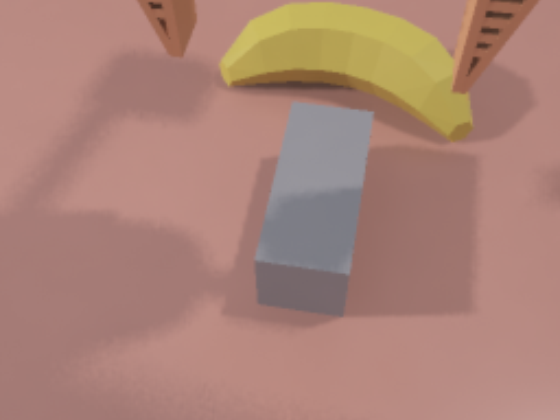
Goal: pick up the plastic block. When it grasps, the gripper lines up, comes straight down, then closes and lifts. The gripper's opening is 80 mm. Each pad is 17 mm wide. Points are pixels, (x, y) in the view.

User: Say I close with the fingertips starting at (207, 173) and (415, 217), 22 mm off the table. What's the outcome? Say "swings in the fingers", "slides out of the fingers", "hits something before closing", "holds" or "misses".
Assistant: holds
